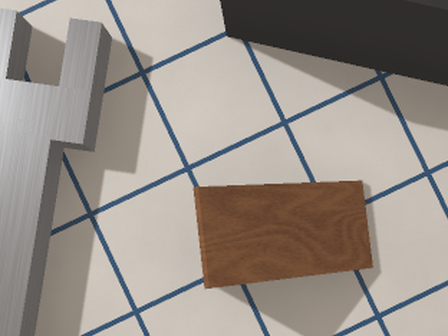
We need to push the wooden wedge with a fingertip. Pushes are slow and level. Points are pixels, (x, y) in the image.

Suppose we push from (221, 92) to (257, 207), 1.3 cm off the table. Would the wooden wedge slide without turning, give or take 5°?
Yes
